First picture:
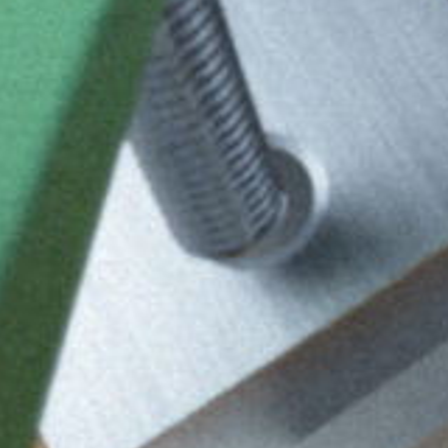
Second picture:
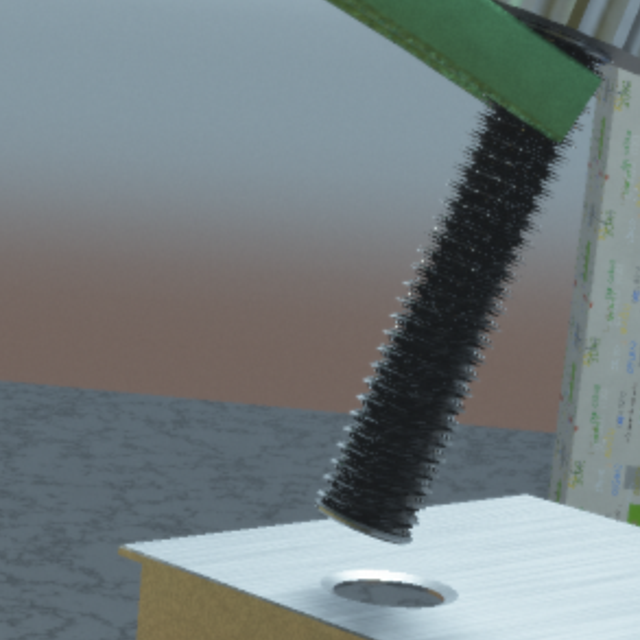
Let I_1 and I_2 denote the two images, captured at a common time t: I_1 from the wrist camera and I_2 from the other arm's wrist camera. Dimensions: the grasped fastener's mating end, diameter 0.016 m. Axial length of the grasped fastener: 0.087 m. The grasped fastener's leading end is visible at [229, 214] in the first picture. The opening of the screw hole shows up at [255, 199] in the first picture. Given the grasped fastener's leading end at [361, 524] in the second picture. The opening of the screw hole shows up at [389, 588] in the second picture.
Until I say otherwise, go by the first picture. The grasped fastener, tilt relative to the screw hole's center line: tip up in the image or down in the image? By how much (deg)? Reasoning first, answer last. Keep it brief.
Tip at [229, 214]
30 mm back along its center line: [172, 71]
If it were straight, that would be at [157, 137]
The difference has a component of 71.3 px up in the image
At about 8.12 px/mm, that's 71.3 / 8.12 = 8.8 mm
Its rear end leans asin(8.8 / 30) = 17° that way, so its tip points down in the image
Answer: 17° down
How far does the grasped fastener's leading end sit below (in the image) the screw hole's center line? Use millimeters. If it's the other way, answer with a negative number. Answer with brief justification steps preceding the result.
Tip at [229, 214], screw hole at [255, 199]
Gap along the axis ≈ 9.4 mm
Pushed straight in, it lands at [247, 233]
Its miss has a component of 35.1 px down in the image
Scale that way ≈ 6.92 px/mm
Offset = 35.1 / 6.92 = 5.1 mm
Answer: +5.1
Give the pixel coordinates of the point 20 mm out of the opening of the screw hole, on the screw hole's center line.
[215, 152]
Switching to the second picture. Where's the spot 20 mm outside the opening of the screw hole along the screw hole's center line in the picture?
[402, 457]
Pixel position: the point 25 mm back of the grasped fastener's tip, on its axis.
[426, 368]
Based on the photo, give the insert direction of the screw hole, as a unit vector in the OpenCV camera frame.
[-0.08, 0.97, 0.24]
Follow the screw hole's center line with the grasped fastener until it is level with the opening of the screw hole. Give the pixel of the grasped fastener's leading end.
[355, 586]
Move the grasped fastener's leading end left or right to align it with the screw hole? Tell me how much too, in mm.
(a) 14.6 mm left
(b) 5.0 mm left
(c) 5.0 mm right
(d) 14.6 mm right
c
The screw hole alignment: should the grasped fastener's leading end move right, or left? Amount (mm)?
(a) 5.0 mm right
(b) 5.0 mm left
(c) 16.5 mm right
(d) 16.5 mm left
a
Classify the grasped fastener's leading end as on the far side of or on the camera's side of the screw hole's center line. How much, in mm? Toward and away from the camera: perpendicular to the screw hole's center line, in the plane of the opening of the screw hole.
0.7 mm to the camera's side
